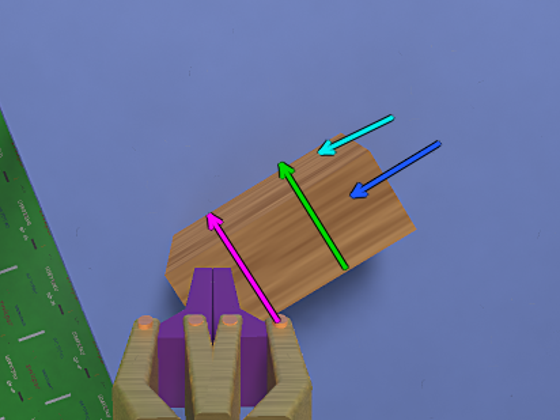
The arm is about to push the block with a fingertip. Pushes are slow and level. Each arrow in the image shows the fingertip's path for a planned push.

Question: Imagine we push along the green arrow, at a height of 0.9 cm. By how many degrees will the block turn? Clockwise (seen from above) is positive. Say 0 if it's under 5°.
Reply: -53
